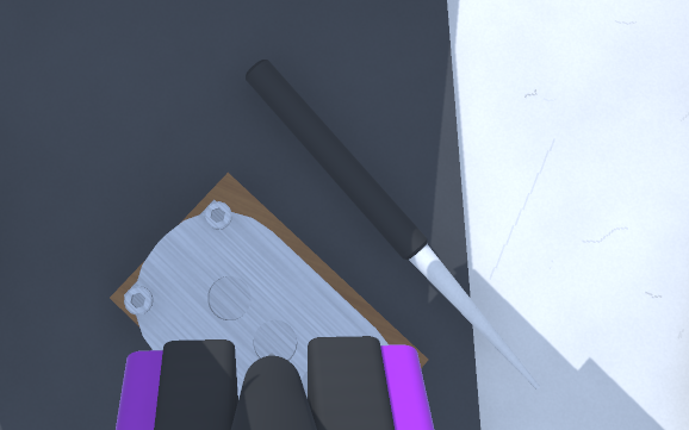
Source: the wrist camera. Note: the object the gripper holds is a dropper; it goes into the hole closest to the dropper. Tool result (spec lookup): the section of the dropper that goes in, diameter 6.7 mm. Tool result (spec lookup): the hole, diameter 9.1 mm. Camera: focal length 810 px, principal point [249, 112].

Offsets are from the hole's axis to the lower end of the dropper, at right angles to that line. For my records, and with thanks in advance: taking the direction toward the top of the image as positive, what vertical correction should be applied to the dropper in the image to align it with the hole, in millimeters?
+2.8 mm
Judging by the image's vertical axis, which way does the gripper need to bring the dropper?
Up
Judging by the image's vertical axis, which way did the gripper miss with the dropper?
Down
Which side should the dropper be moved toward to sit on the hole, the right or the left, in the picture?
right
